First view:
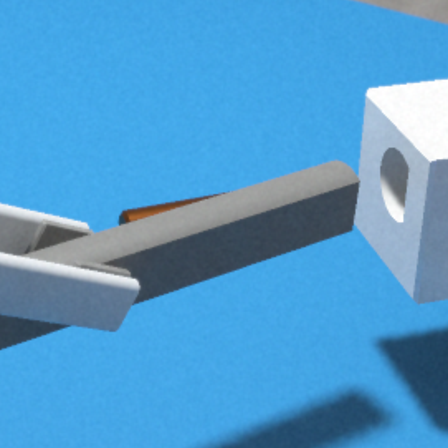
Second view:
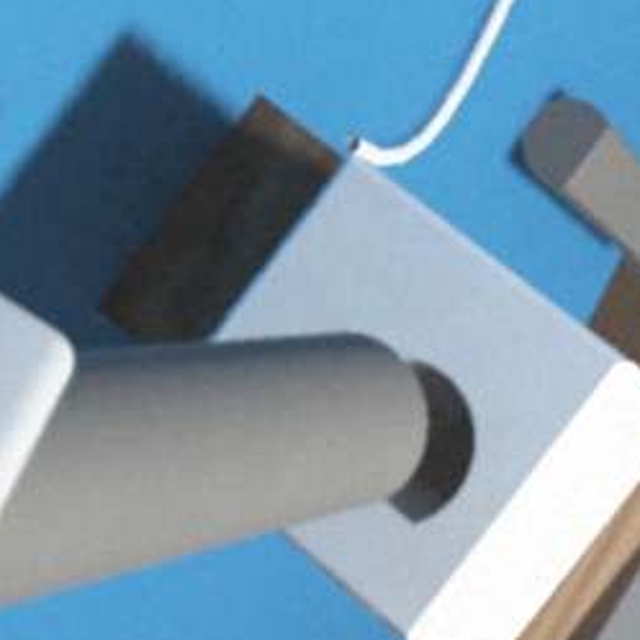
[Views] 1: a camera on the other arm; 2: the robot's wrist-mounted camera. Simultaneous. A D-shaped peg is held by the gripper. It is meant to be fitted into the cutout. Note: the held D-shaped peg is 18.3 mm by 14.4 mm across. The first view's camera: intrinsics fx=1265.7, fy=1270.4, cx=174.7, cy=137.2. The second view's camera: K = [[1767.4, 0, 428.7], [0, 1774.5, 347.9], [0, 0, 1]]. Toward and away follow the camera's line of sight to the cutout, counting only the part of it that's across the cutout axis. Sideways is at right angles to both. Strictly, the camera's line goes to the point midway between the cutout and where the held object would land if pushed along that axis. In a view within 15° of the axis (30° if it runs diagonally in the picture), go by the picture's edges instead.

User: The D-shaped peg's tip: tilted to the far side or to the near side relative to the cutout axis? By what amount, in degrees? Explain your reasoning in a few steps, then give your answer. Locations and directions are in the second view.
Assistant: Tip at [347, 419]
50 mm back along its center line: [61, 469]
If it were straight, that would be at [153, 336]
The difference has a component of 41.5 px to the far side
At about 11.68 px/mm, that's 41.5 / 11.68 = 3.6 mm
Its back end leans asin(3.6 / 50) = 4° that way, so its tip points to the near side
=> Near side, 4 degrees

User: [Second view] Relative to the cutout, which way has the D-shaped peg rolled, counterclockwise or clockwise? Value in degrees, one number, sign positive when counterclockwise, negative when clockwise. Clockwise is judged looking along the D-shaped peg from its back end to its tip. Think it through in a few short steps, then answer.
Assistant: Across its tip, its midline runs from [287, 362] to [408, 478]
Matched to the cutout, that would run from [284, 367] to [412, 473]
So it's rolled about 4° clockwise
=> -4

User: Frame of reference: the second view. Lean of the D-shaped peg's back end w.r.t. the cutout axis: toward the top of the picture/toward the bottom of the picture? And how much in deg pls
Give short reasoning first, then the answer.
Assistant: Tip at [347, 419]
50 mm back along its center line: [61, 469]
If it were straight, that would be at [153, 336]
The difference has a component of 159.3 px toward the bottom of the picture
At about 12.96 px/mm, that's 159.3 / 12.96 = 12.3 mm
Its back end leans asin(12.3 / 50) = 14° that way, so its tip points toward the top of the picture
=> Down, 14 degrees

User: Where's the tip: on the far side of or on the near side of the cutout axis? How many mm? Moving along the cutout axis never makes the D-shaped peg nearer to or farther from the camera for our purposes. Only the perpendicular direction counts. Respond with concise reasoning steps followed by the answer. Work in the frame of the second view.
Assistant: The second view: tip at [347, 419], cutout at [392, 441]
The first view: tip at [343, 195], cutout at [396, 184]
Let g be the gap along the axis, d the offset away from the second view's camera, and s the offset downward in the second view
s ≈ -0.3 mm
In the second view it looks 5.2 mm out along the axis: 0.3 g + 0.95 d = 5.2
In the first view it looks 13.3 mm out along the axis: 0.91 g + 0.12 d - 0.39 s = 13.3
Solving: g = 14.4 mm, d = 0.9 mm
=> Far side, 0.9 mm
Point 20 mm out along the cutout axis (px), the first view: [323, 195]
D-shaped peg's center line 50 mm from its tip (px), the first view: [173, 250]
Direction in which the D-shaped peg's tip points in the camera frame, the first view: [0.86, -0.23, 0.46]
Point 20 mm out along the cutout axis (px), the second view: [338, 418]
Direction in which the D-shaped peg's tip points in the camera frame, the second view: [0.41, -0.04, 0.91]
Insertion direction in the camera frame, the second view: [0.25, 0.17, 0.95]
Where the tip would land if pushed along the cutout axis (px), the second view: [385, 436]
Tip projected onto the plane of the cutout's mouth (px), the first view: [395, 188]

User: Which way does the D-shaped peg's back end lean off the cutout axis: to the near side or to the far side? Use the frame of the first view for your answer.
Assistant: Near side

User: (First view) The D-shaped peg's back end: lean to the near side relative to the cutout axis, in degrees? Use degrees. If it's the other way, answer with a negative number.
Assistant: 12
